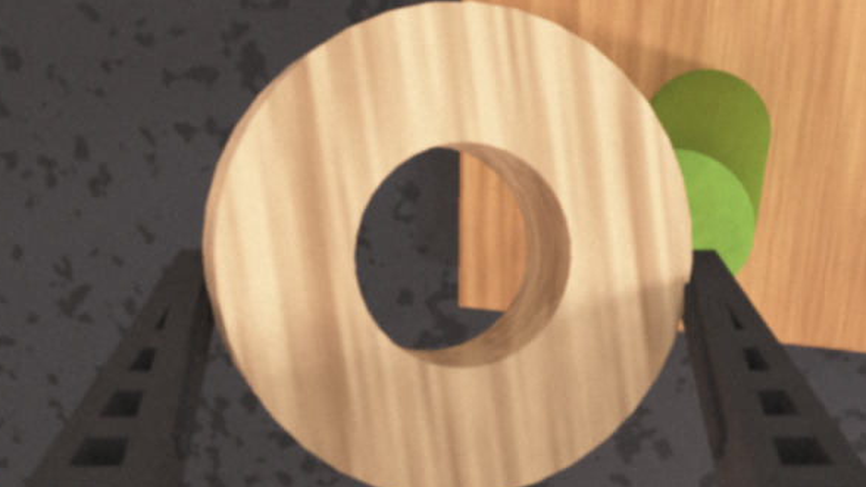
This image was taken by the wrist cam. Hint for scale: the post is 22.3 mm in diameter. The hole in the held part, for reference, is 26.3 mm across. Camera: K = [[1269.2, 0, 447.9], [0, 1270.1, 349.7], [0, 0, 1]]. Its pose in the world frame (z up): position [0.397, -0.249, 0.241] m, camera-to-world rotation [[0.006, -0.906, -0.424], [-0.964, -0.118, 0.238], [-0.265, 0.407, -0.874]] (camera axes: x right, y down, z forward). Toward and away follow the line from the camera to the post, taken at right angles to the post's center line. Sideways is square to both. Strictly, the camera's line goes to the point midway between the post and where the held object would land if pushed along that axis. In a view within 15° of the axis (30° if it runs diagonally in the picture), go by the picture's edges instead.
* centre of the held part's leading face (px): (430,249)
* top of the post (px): (673,227)
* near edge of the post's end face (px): (715,160)
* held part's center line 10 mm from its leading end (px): (451,253)
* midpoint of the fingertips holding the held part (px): (448,262)
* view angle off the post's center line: 20 deg
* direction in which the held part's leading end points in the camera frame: [-0.26, -0.13, 0.96]
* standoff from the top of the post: 0.0231 m
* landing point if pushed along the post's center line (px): (474,195)
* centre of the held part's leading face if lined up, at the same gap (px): (652,287)
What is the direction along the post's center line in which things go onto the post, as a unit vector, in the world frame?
[0.00, 0.00, -1.00]
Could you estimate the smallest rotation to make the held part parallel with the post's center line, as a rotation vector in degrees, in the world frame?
[-30, -18, 0]
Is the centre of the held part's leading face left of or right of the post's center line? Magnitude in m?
left, 0.0266 m
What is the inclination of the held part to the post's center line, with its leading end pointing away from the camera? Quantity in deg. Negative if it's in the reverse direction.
30
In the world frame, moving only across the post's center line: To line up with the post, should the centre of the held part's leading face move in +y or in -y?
-y
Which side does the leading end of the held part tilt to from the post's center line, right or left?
left
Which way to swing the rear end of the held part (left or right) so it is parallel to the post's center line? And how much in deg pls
left, 19 deg
